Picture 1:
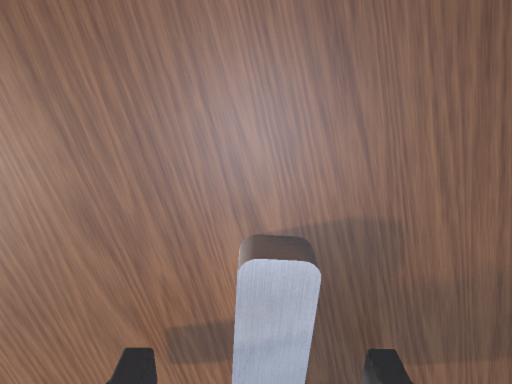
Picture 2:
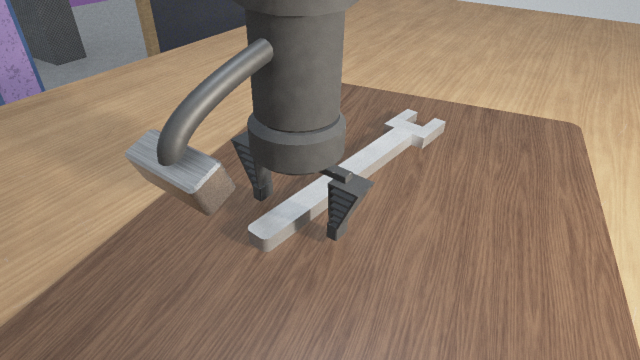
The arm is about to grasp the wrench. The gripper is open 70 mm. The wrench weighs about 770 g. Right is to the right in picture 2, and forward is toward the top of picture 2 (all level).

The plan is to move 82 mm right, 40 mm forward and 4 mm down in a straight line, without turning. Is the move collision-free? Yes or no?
No
